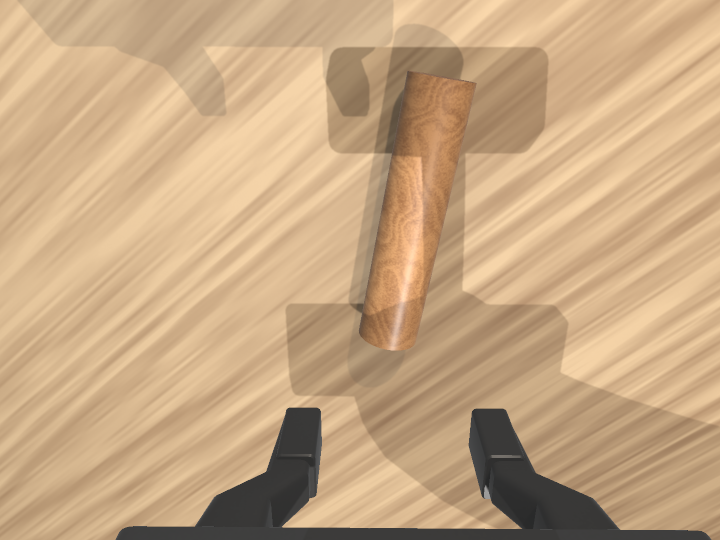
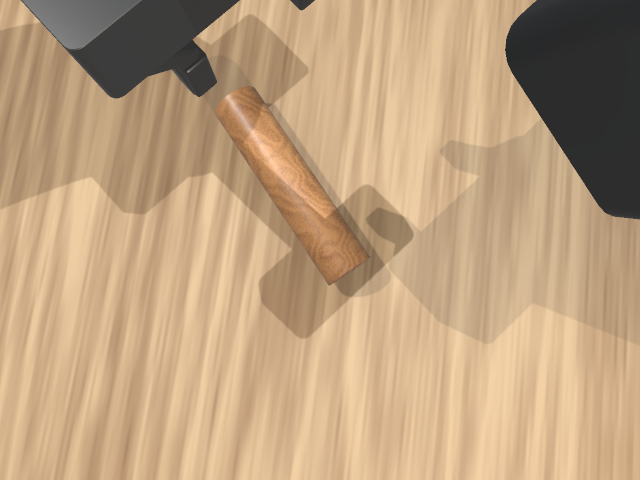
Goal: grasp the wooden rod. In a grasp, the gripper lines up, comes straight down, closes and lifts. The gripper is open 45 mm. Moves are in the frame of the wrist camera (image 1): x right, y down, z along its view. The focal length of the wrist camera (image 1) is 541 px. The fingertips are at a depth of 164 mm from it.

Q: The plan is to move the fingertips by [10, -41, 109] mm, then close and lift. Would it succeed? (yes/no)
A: yes

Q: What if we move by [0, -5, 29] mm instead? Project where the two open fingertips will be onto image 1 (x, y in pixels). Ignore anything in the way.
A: [327, 391] and [453, 391]

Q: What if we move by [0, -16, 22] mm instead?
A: [326, 361] and [456, 362]
